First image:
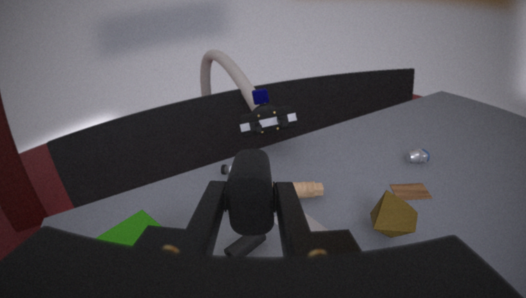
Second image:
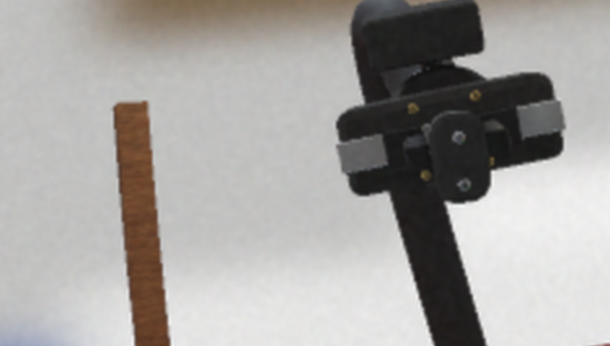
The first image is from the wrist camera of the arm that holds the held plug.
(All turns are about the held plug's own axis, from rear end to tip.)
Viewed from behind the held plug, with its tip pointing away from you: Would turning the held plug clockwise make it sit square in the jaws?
yes
